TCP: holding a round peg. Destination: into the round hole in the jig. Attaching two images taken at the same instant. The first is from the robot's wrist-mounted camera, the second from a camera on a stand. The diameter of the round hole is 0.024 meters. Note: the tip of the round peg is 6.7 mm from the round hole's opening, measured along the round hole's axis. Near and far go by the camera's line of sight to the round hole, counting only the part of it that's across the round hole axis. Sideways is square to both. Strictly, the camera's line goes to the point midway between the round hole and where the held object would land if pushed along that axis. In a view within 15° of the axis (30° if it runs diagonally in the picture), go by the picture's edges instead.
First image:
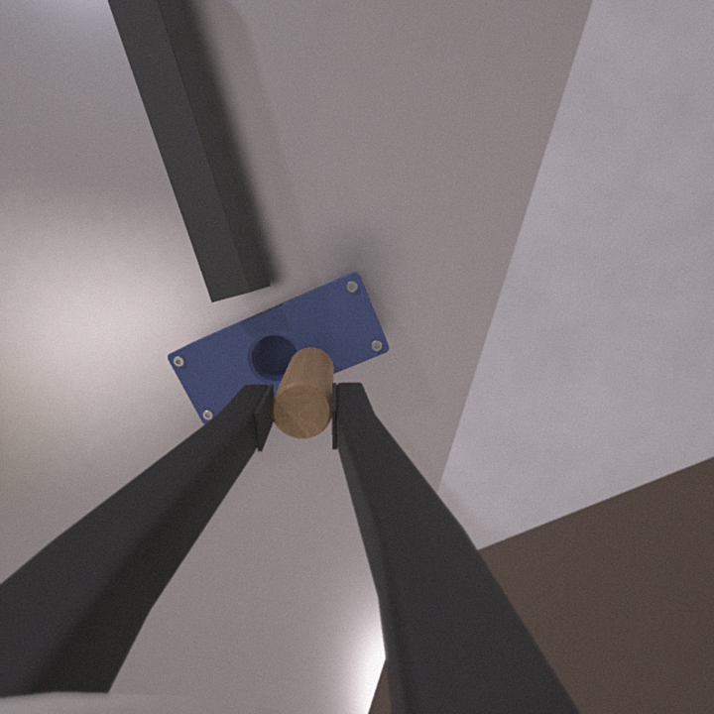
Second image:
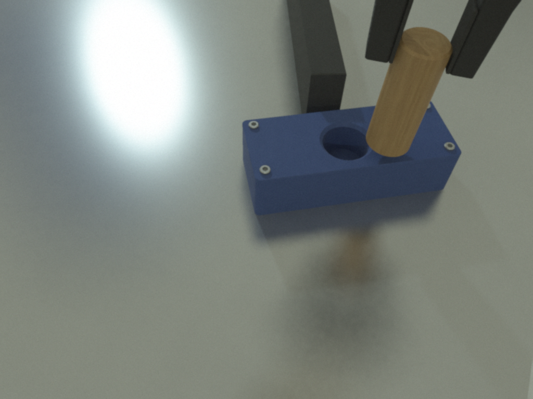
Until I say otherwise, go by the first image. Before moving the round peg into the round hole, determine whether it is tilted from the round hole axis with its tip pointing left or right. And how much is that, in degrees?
Left, 2°
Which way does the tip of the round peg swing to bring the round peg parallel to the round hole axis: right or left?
Right
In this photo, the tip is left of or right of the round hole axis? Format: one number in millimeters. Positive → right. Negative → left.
18.0
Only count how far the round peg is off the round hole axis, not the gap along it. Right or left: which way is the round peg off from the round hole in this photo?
It's off to the right.
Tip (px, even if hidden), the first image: (311, 368)
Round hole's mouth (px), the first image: (274, 359)
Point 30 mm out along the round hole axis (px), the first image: (260, 376)
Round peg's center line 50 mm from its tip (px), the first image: (303, 404)
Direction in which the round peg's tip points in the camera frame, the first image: [-0.03, -0.24, 0.97]
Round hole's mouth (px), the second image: (346, 140)
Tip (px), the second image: (387, 142)
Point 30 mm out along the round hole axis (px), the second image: (356, 94)
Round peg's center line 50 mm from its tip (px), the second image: (420, 57)
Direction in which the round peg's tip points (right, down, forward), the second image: [-0.07, 0.60, 0.79]
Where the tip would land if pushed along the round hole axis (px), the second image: (384, 151)
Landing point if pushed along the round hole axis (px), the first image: (313, 365)
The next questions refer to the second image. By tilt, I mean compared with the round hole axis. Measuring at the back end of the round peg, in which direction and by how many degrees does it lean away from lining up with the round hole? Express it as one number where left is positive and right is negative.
-3°
